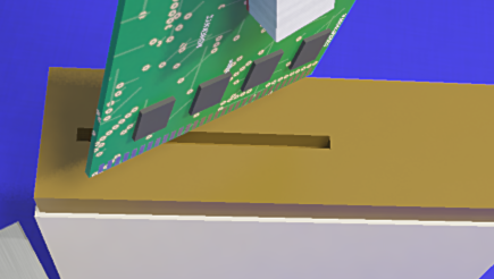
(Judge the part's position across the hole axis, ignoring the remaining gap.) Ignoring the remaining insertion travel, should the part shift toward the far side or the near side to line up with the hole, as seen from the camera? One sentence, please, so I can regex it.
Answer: It should shift toward the far side.
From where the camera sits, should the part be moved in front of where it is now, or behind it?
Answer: behind
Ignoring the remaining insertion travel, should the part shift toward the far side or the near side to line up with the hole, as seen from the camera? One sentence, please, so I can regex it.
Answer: It should shift toward the far side.
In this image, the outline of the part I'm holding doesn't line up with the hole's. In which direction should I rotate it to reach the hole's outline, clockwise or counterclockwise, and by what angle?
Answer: Clockwise, 35°.
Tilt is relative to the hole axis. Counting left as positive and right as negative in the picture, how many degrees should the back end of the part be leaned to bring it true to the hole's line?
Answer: 12°
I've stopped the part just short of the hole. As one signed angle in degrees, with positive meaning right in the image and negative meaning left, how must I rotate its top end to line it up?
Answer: -12°
